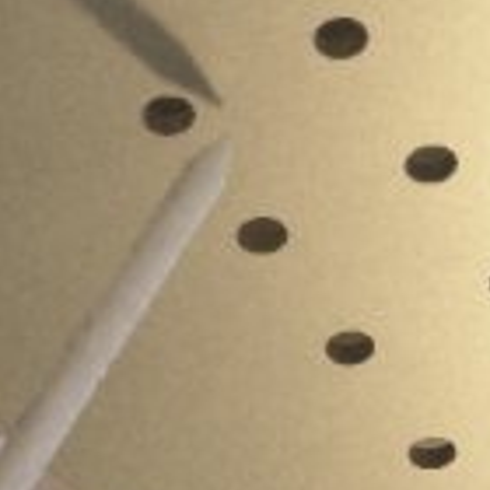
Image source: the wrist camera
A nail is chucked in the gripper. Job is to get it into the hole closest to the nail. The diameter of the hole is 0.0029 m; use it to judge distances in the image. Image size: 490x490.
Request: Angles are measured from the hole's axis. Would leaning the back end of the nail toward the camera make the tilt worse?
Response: Yes
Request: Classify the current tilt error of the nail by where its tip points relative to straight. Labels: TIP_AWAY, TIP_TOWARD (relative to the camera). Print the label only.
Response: TIP_AWAY
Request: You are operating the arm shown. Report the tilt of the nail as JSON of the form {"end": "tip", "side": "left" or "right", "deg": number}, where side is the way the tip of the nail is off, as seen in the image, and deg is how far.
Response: {"end": "tip", "side": "right", "deg": 24}
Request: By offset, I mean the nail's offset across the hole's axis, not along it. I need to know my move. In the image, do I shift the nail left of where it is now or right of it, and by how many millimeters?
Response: Left of it, 3.2 mm
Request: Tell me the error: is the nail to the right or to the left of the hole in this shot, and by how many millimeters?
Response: To the right, 3.2 millimeters
